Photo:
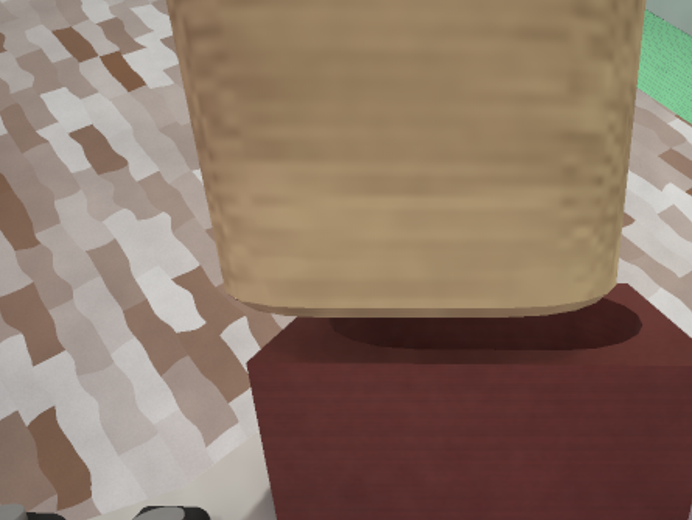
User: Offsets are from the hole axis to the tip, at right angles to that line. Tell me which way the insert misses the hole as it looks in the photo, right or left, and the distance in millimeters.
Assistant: Left, 7.2 millimeters
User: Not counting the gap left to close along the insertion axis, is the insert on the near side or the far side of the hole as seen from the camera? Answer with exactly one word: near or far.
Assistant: near
